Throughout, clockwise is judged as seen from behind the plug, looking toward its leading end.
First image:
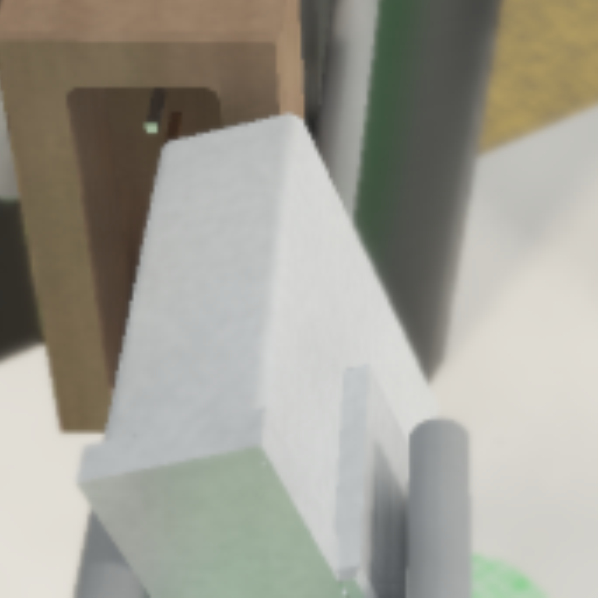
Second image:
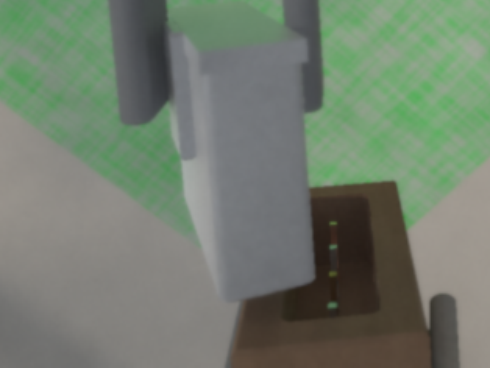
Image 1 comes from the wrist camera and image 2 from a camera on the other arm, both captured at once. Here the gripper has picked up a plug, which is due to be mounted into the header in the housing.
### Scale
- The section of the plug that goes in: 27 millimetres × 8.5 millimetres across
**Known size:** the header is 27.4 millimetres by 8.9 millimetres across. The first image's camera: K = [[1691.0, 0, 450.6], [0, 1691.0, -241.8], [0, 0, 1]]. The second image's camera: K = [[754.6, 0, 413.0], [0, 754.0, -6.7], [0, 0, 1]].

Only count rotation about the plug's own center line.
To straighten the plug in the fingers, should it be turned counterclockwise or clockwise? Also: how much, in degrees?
clockwise, 18°
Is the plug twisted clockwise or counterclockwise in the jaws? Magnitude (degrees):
counterclockwise, 18°
